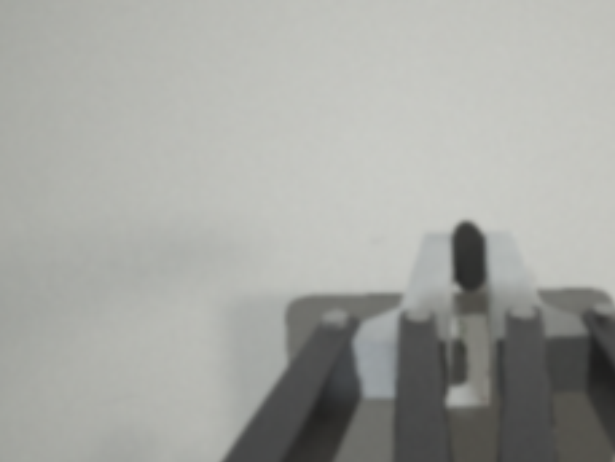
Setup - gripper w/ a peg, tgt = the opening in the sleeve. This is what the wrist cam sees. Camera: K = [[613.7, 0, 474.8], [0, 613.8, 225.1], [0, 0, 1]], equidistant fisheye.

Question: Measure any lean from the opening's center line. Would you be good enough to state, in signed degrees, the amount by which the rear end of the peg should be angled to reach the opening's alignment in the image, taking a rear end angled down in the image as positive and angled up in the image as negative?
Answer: -5.8°
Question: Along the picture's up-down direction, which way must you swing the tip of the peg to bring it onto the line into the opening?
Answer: Downward
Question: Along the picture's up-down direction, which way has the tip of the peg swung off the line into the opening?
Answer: Upward
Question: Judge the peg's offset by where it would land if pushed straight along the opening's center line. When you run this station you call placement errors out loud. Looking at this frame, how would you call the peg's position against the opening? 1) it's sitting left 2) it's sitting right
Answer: 2
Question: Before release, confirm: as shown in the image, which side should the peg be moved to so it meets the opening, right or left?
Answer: Left
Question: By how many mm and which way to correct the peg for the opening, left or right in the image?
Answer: 3.9 mm left
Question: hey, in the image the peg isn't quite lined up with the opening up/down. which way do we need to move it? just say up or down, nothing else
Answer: down
